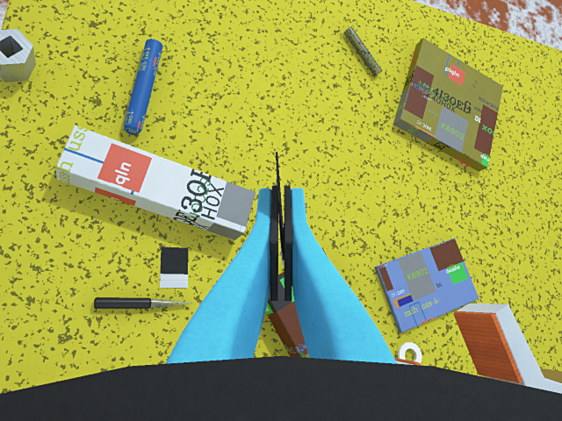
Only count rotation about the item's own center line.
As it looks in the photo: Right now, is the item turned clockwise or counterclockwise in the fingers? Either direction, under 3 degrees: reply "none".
Counterclockwise
